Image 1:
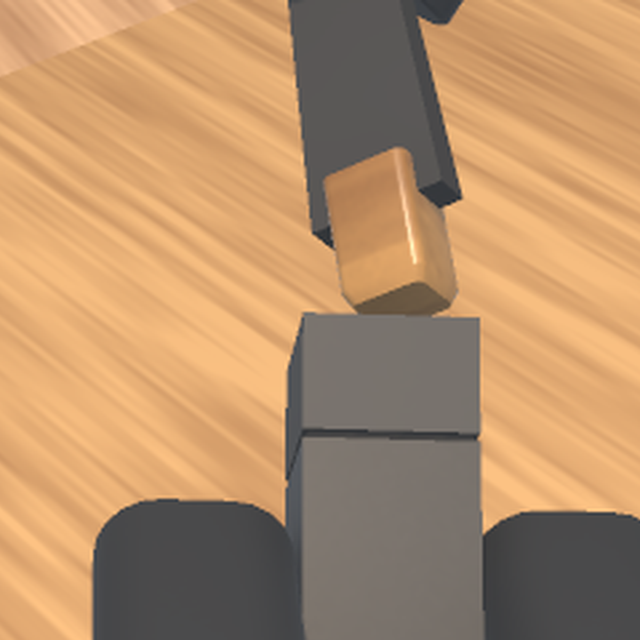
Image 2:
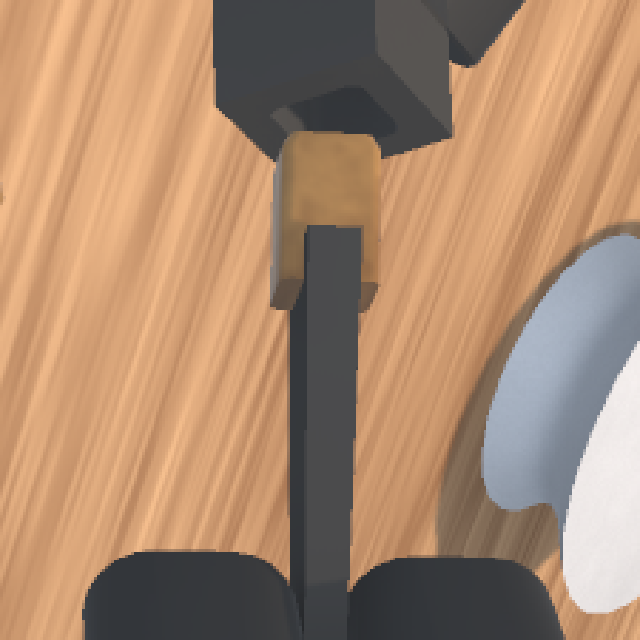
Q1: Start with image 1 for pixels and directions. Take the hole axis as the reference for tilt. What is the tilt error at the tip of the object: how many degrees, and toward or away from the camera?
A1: 6° toward the camera
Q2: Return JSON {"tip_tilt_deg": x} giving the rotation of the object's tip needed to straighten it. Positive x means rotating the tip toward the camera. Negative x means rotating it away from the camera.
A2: {"tip_tilt_deg": -6}
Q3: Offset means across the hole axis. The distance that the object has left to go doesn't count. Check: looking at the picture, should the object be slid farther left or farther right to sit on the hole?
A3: Farther left
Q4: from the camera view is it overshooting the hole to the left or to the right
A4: to the right
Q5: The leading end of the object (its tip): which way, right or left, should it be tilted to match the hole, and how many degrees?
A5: Left, 8°
